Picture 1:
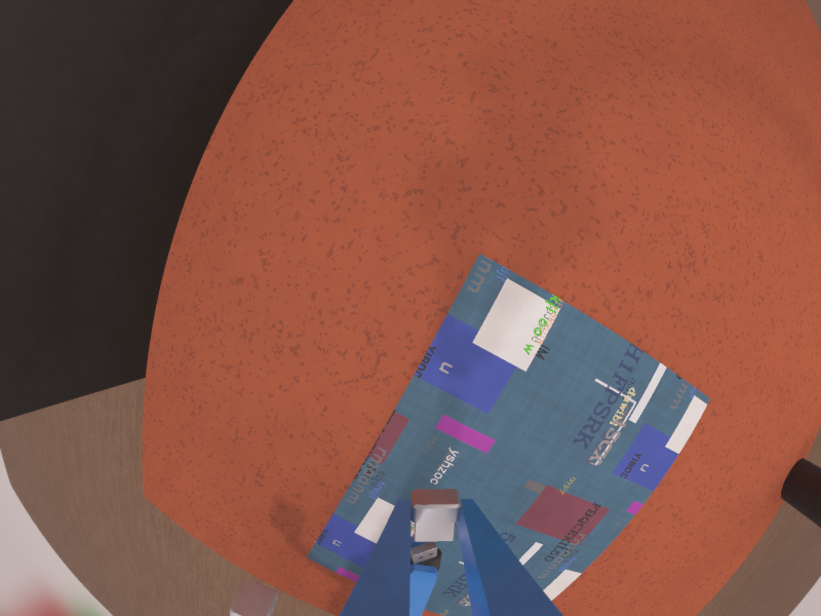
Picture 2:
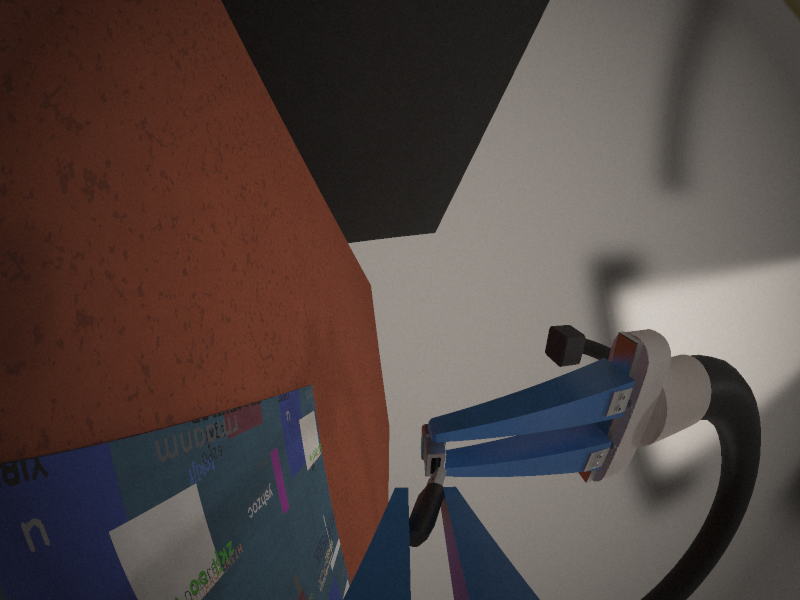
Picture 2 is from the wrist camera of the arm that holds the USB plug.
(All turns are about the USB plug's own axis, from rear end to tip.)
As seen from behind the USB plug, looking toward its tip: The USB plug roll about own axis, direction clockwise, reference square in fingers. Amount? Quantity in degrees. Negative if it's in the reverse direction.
21.4

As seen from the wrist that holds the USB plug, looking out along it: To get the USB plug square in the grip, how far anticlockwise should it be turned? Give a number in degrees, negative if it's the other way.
21.4

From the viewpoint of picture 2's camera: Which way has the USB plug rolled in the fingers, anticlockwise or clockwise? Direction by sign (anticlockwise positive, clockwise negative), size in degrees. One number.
-21.4

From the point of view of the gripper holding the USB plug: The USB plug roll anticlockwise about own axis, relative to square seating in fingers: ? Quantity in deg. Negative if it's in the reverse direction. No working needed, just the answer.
-21.4

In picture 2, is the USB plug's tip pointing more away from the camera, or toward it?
Away
